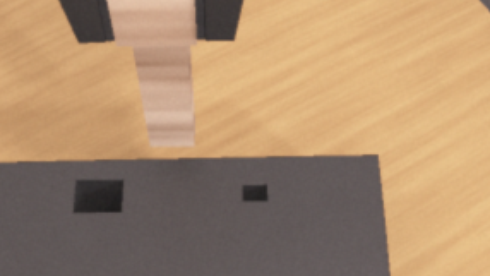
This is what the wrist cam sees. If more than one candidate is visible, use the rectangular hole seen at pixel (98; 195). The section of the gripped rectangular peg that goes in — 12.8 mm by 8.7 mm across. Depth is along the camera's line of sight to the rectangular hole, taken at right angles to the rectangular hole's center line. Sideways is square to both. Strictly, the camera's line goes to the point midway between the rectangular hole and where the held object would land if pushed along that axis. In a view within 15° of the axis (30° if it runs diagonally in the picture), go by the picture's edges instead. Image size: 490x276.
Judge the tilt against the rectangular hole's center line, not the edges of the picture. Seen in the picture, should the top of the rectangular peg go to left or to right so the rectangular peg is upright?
left
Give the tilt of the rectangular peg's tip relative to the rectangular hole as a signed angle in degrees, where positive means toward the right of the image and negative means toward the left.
-3°
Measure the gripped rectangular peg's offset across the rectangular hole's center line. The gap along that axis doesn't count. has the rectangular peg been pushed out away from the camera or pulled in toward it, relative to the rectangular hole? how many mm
pushed out away from the camera, 6.4 mm
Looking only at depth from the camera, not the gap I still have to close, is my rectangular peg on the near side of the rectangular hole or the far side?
It's on the far side.
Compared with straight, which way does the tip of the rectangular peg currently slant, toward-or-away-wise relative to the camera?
Toward the camera
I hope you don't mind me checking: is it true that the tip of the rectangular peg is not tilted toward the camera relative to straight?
No
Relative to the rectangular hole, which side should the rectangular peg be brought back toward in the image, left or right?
Left
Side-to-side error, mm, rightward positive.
26.9 mm
